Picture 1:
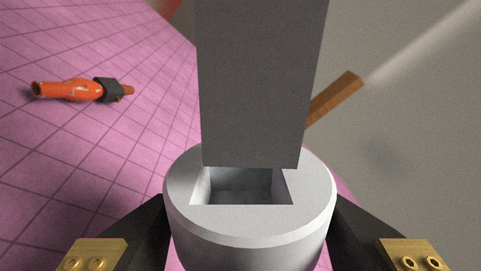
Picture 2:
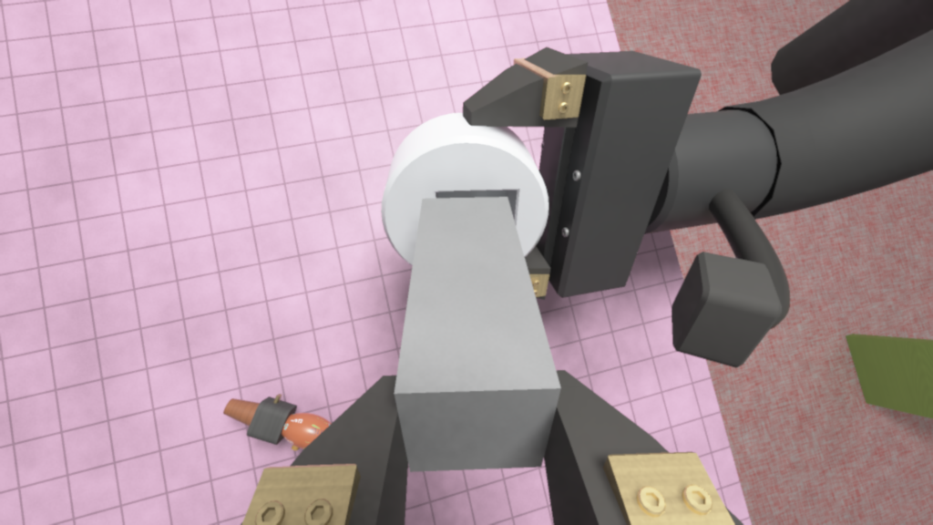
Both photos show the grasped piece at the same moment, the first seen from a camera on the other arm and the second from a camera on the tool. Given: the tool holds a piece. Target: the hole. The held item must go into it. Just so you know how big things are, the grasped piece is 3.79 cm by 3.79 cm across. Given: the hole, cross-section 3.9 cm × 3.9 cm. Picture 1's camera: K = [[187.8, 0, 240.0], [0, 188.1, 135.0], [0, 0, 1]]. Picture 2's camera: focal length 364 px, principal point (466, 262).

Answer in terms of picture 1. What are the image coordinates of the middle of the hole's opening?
(241, 172)

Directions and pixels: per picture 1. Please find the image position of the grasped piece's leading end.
(248, 145)

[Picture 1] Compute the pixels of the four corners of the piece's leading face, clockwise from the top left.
(214, 129), (279, 132), (297, 169), (202, 166)

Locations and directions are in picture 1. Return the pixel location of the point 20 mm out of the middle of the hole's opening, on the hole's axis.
(241, 135)

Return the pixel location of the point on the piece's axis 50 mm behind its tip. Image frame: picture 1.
(255, 30)

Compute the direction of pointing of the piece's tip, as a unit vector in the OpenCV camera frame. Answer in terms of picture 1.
[-0.04, 0.91, 0.41]

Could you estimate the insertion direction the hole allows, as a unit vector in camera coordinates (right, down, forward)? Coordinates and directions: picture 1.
[0.00, 0.90, 0.43]

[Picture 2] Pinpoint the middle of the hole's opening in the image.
(476, 226)

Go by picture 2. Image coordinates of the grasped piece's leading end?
(465, 234)

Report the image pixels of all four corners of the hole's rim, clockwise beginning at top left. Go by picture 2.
(435, 193), (517, 190), (511, 256), (439, 258)

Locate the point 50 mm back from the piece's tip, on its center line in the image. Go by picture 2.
(469, 306)

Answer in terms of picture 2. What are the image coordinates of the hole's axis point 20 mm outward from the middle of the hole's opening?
(479, 250)

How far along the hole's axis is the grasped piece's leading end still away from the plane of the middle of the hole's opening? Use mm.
11.5 mm

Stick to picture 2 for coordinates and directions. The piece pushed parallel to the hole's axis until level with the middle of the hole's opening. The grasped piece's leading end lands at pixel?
(464, 221)

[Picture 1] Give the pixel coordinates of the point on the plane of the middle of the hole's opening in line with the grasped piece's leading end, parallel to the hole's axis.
(247, 165)

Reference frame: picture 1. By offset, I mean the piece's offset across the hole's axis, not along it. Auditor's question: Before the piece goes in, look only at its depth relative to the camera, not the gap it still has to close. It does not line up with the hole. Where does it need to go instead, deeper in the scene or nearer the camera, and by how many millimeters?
Nearer the camera, 6.2 mm

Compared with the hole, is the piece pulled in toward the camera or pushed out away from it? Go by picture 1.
Pushed out

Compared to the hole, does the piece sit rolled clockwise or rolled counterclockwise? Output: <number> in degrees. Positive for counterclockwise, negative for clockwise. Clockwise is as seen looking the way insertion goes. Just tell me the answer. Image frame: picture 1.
0.0

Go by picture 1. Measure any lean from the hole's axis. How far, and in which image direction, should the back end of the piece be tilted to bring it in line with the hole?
2.1° to the left

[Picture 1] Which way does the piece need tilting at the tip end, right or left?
Right

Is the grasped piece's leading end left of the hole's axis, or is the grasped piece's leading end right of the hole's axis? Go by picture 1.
Right

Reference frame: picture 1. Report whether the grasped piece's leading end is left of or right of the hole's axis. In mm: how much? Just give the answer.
Right, 3.4 mm
